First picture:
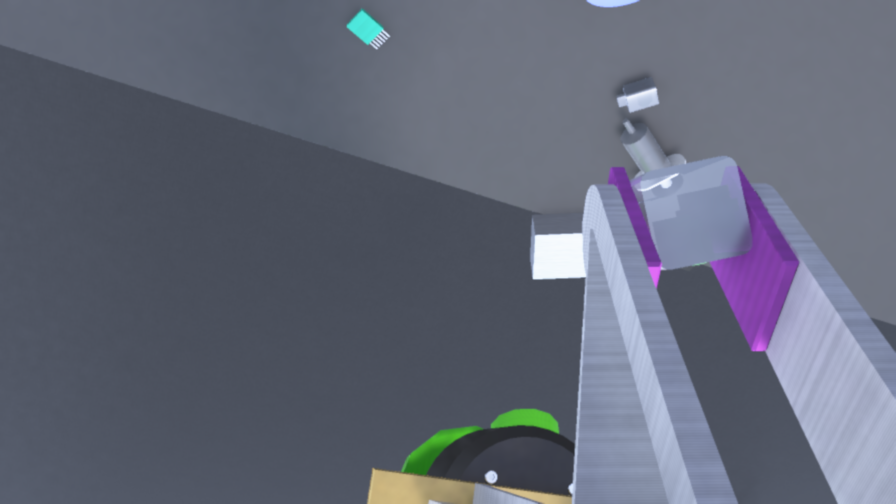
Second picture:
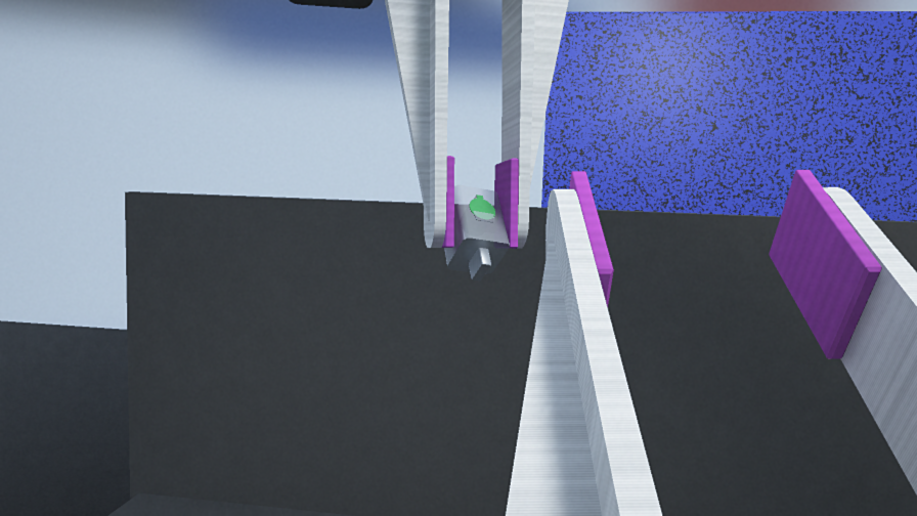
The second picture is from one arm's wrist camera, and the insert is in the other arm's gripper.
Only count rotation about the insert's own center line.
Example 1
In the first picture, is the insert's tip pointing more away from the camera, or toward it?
away

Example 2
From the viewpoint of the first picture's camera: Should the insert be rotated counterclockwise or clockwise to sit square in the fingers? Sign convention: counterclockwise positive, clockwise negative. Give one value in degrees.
-11

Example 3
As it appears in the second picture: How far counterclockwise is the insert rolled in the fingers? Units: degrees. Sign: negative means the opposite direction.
-11

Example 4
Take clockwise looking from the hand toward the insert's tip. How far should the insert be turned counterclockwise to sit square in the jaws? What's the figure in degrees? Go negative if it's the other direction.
-11
